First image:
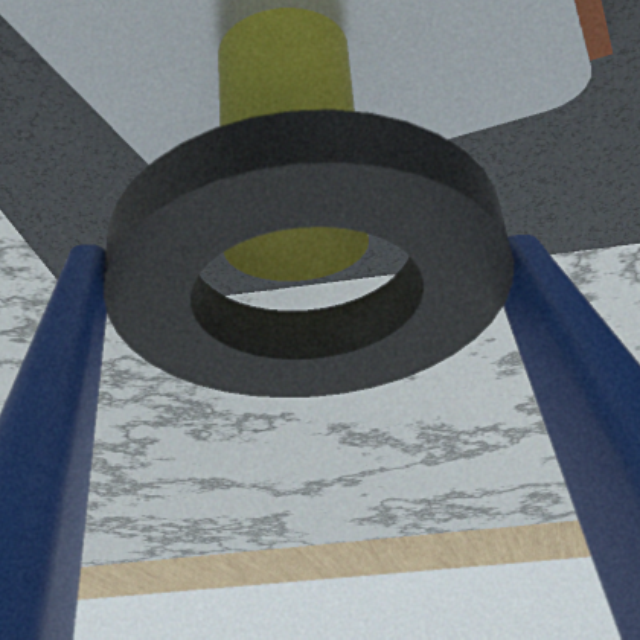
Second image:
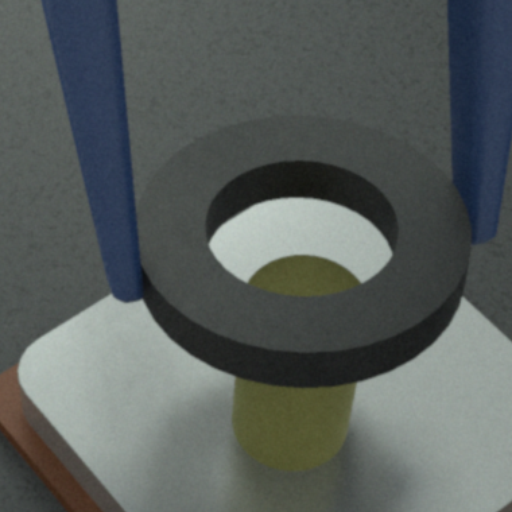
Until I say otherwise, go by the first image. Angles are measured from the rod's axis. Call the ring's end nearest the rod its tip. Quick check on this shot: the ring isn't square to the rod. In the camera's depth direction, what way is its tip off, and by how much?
Away from the camera, 8°

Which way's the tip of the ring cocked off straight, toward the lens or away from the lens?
Away

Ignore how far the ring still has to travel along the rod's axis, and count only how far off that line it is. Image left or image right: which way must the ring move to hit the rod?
Image left

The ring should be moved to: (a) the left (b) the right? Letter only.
a

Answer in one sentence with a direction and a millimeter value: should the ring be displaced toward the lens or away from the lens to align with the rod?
It should be displaced 7.2 mm away from the lens.

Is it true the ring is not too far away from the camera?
Yes

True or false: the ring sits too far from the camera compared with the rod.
False
